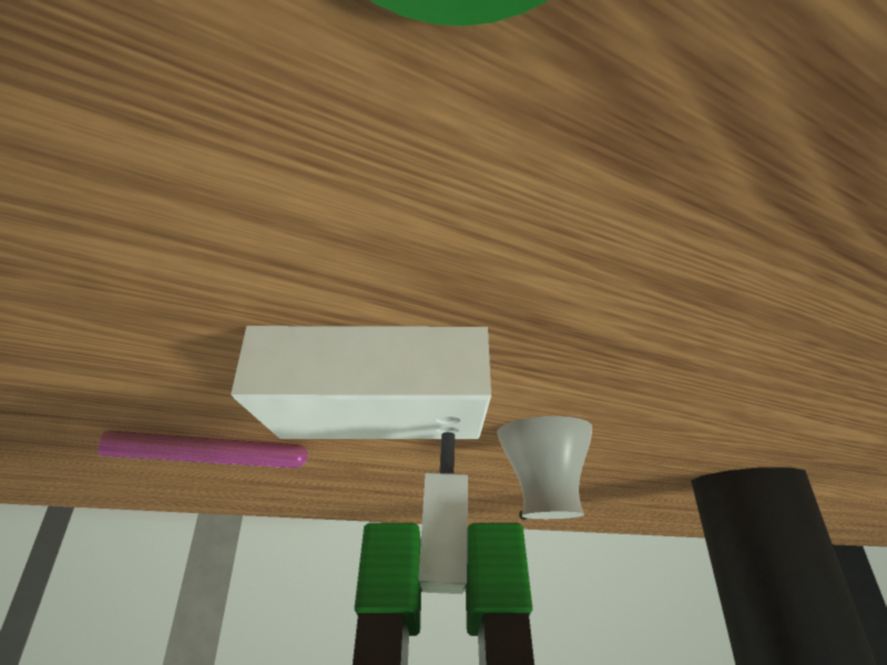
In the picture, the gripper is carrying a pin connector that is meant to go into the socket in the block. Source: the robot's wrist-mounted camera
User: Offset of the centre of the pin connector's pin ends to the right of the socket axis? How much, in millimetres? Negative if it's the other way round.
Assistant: 0
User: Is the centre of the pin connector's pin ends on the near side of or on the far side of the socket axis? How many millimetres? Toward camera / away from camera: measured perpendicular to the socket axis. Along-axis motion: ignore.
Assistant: 3 mm to the far side
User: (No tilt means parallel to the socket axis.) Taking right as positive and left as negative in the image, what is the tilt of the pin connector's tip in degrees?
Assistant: 2°
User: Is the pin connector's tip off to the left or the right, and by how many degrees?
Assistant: The right, 2°
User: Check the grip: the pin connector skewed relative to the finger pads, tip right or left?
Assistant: Right
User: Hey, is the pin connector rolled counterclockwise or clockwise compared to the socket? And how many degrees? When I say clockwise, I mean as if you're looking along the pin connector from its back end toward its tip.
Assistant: 0°
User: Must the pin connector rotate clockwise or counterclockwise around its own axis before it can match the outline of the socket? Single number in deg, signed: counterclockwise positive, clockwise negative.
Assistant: 0
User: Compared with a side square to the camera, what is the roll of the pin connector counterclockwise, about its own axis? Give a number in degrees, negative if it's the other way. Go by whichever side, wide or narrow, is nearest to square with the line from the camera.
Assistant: 0
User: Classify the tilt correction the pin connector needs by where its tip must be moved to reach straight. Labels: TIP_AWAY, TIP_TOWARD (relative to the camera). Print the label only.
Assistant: TIP_TOWARD
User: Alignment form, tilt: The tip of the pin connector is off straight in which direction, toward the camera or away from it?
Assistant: The tip is off straight by 7° away from the camera.
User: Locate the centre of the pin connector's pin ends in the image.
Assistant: (448, 441)
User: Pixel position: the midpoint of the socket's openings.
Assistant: (448, 425)
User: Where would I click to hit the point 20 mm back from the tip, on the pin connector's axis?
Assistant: (444, 530)
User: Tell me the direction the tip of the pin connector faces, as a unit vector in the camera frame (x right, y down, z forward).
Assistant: [0.04, -0.82, 0.57]
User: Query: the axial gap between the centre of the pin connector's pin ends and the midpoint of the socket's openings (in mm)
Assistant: 3
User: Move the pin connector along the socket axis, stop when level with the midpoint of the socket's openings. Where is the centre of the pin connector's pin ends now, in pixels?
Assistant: (448, 429)
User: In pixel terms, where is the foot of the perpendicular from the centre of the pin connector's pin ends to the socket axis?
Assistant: (448, 437)
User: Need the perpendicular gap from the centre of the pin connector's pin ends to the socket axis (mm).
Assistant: 3
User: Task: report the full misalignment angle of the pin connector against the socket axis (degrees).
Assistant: 7
